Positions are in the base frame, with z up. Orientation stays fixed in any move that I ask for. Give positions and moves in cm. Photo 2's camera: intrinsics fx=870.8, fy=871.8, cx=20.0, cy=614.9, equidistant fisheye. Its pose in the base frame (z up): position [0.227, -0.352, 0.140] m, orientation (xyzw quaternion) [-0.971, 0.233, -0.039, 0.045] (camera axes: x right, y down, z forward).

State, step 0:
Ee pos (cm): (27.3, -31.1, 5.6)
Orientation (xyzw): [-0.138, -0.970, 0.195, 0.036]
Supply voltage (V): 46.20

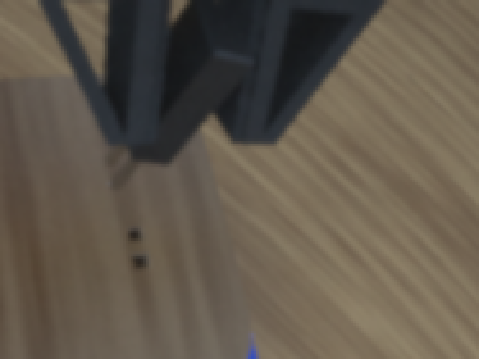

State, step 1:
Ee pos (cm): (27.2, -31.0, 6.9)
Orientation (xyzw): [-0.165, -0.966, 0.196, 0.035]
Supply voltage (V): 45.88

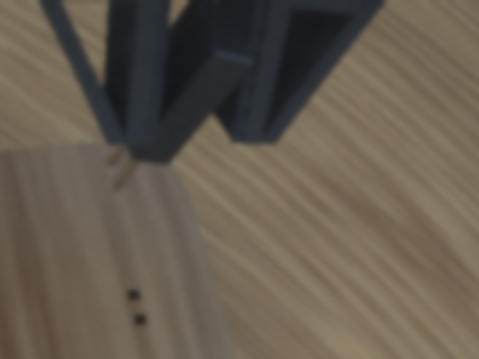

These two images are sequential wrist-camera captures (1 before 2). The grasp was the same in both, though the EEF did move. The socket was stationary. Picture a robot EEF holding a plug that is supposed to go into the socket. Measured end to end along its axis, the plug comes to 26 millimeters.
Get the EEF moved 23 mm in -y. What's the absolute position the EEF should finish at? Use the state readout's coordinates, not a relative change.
(27.2, -33.3, 6.9)

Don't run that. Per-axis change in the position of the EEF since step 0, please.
(-0.1, 0.1, 1.3)

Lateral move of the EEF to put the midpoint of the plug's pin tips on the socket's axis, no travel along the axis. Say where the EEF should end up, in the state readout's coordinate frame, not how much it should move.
(27.3, -32.1, 6.9)
